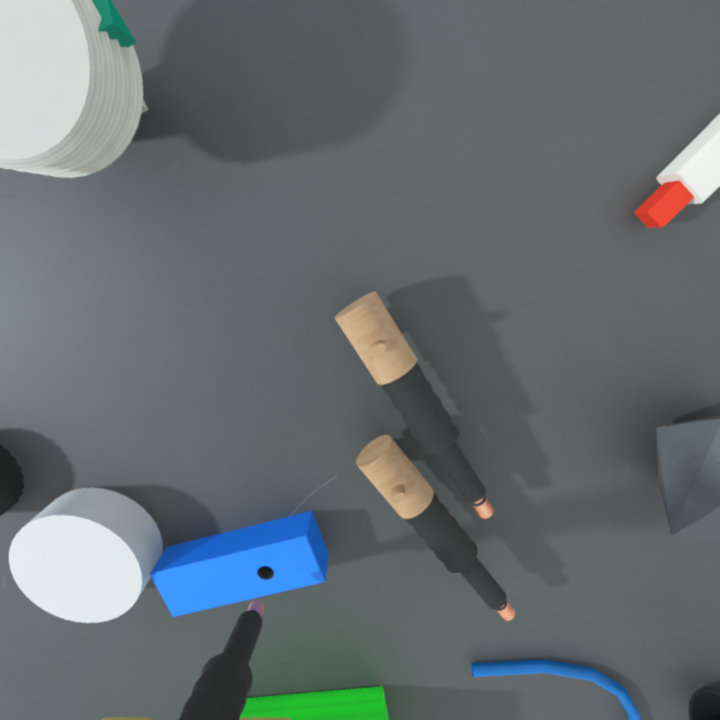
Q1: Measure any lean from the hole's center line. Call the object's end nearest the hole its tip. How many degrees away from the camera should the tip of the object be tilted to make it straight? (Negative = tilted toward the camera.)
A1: -17°
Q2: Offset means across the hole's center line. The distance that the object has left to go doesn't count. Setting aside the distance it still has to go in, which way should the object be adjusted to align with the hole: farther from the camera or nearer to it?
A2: Nearer
